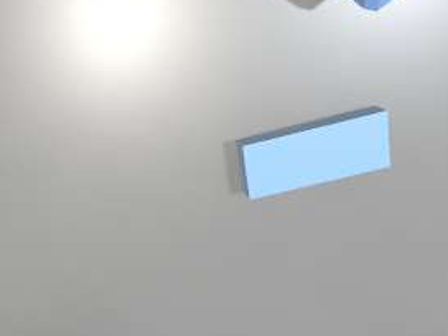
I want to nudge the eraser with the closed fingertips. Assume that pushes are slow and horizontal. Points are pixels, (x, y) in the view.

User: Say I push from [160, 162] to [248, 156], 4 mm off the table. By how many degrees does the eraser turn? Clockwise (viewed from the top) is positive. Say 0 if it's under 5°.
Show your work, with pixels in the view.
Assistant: In the view, it goes mostly right.
The center of mass is at [311, 153].
The push's line passes through the center of mass.
Pushing right, through the center of mass, slides it with almost no turn.
Answer: 0
